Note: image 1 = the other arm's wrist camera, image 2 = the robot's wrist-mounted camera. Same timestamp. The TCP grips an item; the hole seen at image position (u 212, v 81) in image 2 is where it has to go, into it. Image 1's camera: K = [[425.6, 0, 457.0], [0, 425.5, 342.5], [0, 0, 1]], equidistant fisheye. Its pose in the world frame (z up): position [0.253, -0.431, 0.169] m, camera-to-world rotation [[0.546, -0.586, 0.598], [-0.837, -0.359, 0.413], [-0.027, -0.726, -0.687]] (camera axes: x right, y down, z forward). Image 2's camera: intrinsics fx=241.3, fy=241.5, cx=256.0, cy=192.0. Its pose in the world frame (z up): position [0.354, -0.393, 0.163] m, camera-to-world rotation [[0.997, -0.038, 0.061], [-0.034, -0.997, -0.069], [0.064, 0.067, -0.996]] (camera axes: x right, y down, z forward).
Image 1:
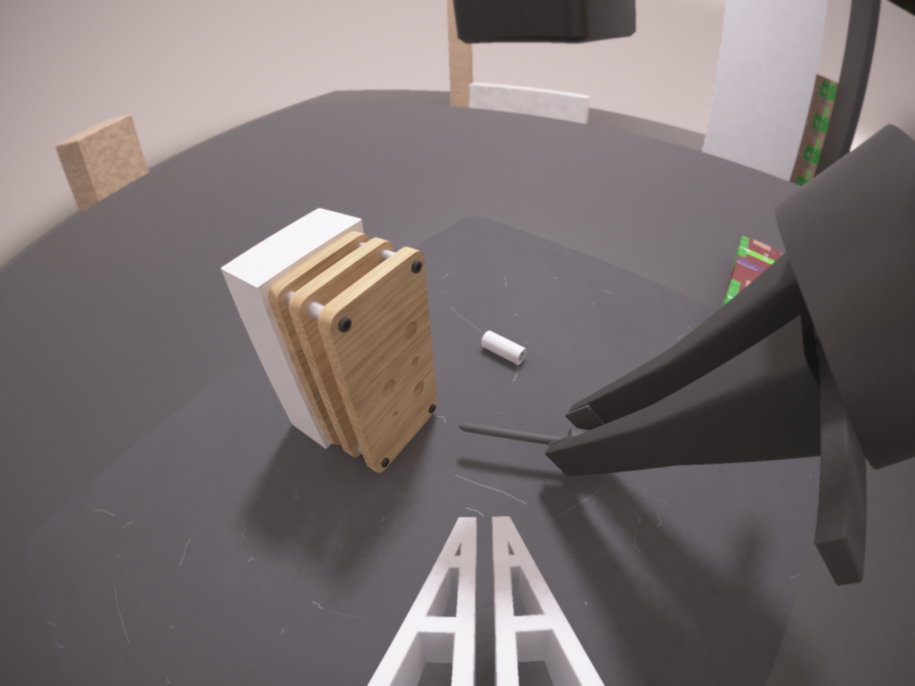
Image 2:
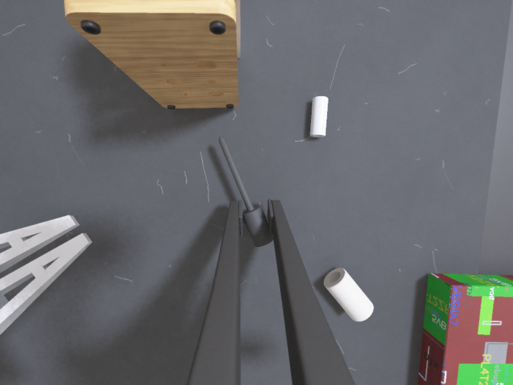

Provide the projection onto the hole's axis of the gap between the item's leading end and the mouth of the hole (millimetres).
20.4 mm
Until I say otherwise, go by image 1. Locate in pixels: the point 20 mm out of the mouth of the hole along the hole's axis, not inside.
(456, 381)
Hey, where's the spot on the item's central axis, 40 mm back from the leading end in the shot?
(549, 440)
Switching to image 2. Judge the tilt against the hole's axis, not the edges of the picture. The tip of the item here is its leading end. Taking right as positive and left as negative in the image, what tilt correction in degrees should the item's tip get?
20°
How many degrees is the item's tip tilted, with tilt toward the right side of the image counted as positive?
-20°
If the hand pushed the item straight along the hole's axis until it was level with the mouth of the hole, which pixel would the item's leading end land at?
(218, 101)
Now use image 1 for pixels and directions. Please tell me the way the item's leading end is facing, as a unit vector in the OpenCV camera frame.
[-0.98, -0.14, 0.17]
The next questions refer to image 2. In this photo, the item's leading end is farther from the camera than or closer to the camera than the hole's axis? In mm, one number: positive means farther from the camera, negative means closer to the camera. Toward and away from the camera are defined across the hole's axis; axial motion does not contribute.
29.6
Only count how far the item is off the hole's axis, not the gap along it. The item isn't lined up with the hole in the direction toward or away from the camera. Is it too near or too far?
Too far
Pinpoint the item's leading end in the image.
(220, 136)
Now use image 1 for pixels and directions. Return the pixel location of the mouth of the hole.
(415, 361)
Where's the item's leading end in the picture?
(459, 425)
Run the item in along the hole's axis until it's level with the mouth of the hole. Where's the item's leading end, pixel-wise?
(422, 406)
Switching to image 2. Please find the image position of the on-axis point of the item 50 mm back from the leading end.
(252, 212)
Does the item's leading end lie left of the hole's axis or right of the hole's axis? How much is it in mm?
Right, 3.0 mm
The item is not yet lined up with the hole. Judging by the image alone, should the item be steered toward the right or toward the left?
Toward the left
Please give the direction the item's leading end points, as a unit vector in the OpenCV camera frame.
[-0.38, -0.92, -0.09]
